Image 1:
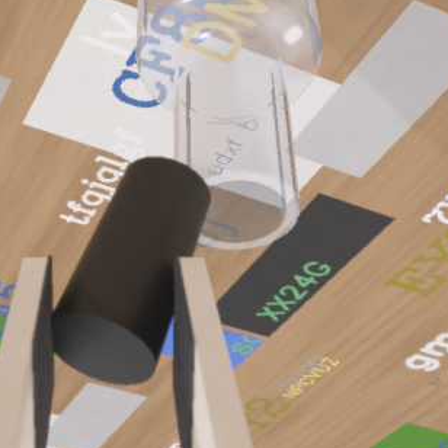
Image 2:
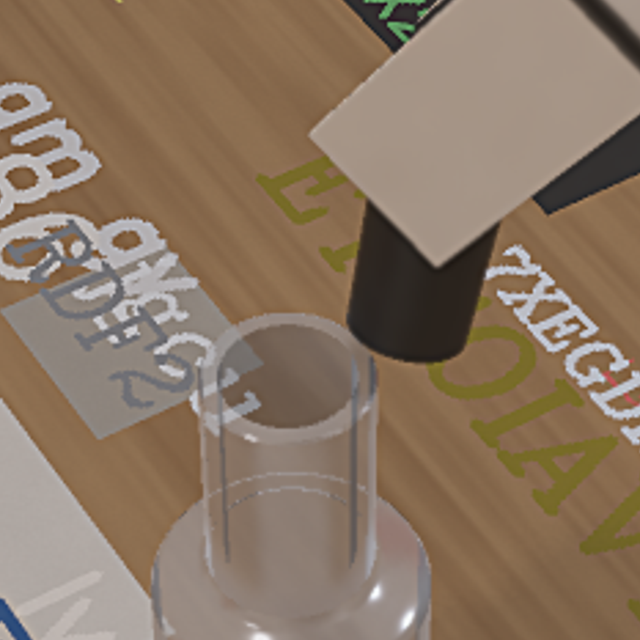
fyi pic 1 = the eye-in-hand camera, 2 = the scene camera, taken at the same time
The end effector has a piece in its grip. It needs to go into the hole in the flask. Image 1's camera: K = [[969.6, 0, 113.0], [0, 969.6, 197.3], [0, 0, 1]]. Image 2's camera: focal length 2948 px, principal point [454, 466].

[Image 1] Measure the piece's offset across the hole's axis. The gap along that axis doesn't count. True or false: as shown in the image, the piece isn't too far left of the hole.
False

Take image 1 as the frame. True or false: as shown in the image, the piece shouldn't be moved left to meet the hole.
True

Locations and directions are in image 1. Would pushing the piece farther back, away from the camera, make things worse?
No

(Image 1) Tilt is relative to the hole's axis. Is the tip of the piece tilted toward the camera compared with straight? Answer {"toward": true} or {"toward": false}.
{"toward": false}

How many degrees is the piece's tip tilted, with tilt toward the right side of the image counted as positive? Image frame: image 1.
17°
